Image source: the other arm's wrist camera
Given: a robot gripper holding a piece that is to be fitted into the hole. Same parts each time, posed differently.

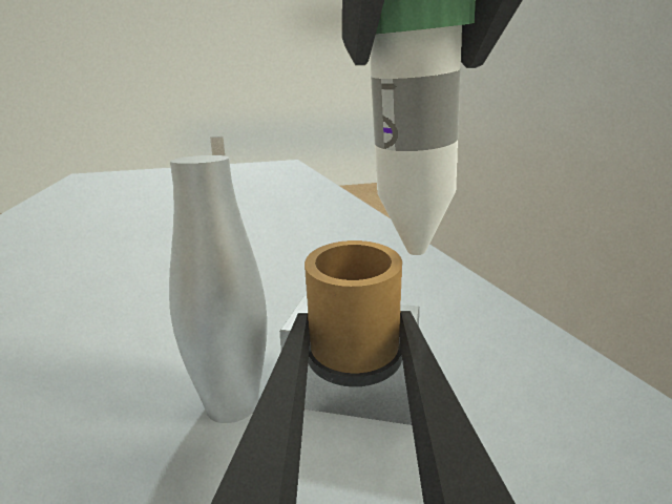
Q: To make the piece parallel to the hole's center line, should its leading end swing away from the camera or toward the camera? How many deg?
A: 1.8° toward
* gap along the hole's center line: 3.0 mm

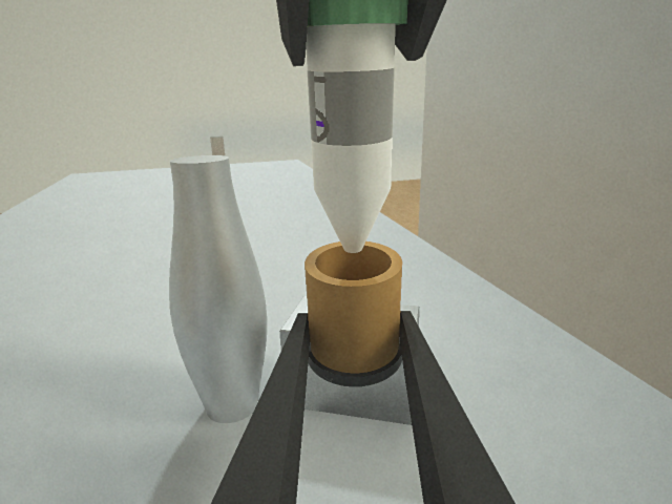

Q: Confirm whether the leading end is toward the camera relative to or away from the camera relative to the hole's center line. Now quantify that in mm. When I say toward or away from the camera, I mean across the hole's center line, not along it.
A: 0.0 mm

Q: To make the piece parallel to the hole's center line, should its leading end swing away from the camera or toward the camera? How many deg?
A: 0.0°
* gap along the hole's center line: 4.0 mm

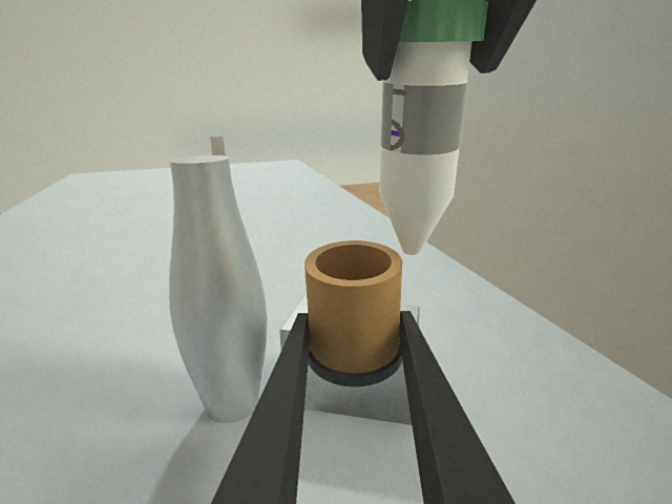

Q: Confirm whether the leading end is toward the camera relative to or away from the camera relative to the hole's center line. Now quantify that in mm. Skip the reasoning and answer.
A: 7.0 mm away

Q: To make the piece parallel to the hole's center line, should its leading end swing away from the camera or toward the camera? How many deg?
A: 0.4° toward
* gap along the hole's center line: 0.2 mm
